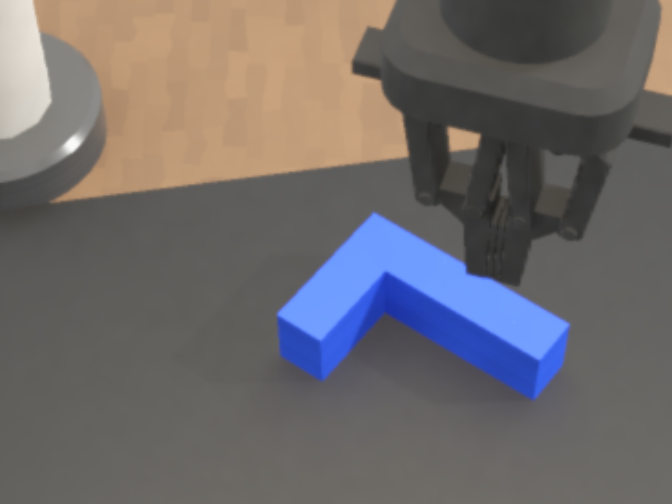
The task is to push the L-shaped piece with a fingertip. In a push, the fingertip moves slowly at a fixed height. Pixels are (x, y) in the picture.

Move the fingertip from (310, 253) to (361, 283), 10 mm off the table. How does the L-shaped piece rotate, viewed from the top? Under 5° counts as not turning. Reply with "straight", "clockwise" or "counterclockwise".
straight
